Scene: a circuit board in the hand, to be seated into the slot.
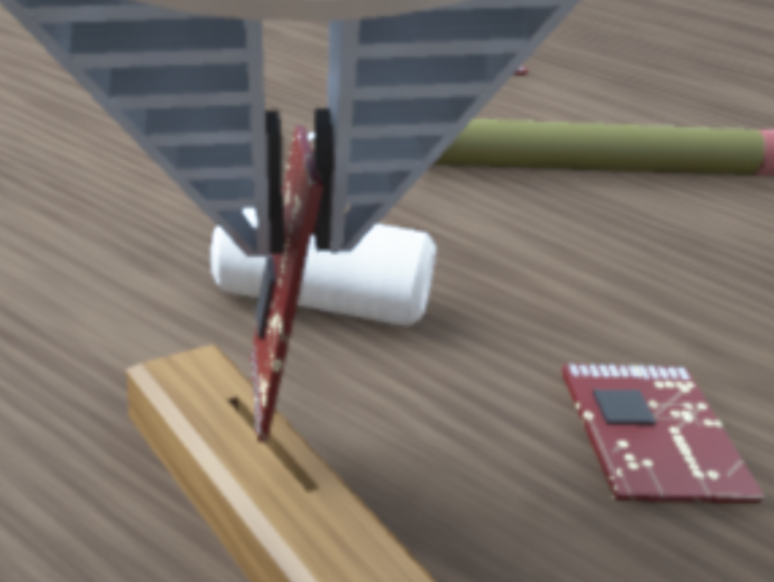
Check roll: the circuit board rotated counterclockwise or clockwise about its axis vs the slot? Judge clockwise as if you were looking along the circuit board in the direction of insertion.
Clockwise

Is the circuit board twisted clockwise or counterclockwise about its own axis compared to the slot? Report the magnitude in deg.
27° clockwise

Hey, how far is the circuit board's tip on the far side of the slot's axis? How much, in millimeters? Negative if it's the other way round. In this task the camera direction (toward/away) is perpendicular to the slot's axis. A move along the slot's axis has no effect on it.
4.2

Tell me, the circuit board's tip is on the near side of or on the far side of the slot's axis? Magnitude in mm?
4.2 mm to the far side

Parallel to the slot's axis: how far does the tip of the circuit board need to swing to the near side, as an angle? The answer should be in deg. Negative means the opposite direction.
-5

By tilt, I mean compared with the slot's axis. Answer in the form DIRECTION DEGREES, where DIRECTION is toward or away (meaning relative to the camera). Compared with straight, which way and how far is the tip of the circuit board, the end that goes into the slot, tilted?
toward 5
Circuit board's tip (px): (258, 397)
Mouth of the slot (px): (270, 441)
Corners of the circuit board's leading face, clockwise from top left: (250, 357), (259, 358), (267, 443), (256, 442)
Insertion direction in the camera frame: [-0.07, 0.79, 0.60]

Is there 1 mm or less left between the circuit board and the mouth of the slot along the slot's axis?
No
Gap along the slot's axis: 5.2 mm
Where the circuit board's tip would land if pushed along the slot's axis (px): (257, 424)
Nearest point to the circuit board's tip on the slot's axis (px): (272, 414)
